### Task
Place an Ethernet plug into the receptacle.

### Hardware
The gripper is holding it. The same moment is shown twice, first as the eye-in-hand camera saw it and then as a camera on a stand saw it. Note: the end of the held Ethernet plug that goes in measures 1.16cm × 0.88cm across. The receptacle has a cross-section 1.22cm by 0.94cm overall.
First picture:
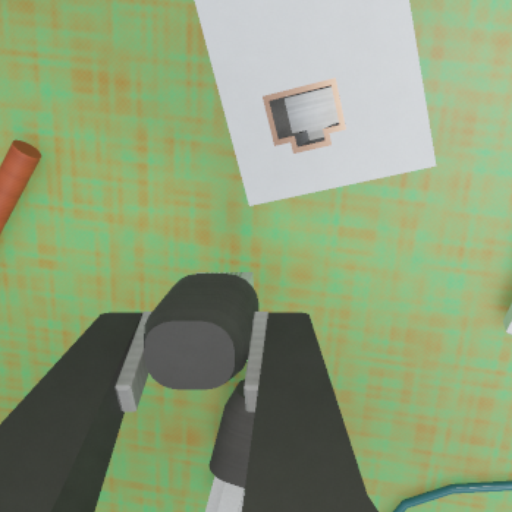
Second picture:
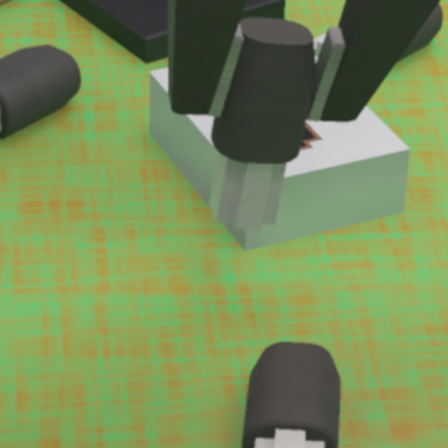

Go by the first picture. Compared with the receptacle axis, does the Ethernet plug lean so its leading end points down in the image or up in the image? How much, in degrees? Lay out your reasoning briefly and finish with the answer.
Leading end at x=225, y=287
30 mm back along its center line: x=200, y=335
If it were straight, that would be at x=175, y=341
The difference has a component of 6.5 px up in the image
At about 5.66 px/mm, that's 6.5 / 5.66 = 1.1 mm
Its rear end leans asin(1.1 / 30) = 2° that way, so its leading end points down in the image
Answer: 2 deg down

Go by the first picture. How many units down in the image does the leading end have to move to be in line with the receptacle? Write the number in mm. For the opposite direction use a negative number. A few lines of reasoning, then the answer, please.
Leading end at x=225, y=287, receptacle at x=304, y=112
Gap along the axis ≈ 3.9 mm
Pushed straight in, it lands at x=230, y=281
Its miss has a component of 170.2 px down in the image
Scale that way ≈ 4.99 px/mm
Offset = 170.2 / 4.99 = 34.1 mm
Answer: -34.1

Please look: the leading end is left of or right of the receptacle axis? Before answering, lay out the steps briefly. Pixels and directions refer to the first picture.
Leading end at x=225, y=287, receptacle at x=304, y=112
Gap along the axis ≈ 3.9 mm
Pushed straight in, it lands at x=230, y=281
Its miss has a component of 78.5 px left
Scale that way ≈ 4.86 px/mm
Offset = 78.5 / 4.86 = 16.2 mm
Answer: Left

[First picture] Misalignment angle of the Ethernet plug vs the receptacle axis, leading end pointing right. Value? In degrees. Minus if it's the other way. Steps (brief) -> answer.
Leading end at x=225, y=287
30 mm back along its center line: x=200, y=335
If it were straight, that would be at x=175, y=341
The difference has a component of 25.2 px right
At about 5.89 px/mm, that's 25.2 / 5.89 = 4.3 mm
Its rear end leans asin(4.3 / 30) = 8° that way, so its leading end points left
Answer: -8

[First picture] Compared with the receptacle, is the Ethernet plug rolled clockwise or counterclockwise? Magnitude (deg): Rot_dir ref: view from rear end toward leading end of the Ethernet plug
13 deg clockwise

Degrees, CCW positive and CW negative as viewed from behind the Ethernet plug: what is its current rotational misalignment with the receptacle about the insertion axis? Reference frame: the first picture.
-13°
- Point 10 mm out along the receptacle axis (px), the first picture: x=294, y=115
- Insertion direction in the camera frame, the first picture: [0.14, -0.37, 0.92]
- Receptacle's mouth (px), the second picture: x=282, y=135
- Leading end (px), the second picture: x=241, y=215
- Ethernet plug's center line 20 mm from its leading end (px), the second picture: x=258, y=123
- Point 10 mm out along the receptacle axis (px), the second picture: x=284, y=94
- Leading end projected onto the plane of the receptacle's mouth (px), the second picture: x=241, y=232

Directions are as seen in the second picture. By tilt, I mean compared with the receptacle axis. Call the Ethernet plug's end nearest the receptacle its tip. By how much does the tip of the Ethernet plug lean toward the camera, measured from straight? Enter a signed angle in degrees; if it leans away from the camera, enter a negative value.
4°

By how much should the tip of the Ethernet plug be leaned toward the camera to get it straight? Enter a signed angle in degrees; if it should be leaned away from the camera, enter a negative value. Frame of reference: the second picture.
-4°
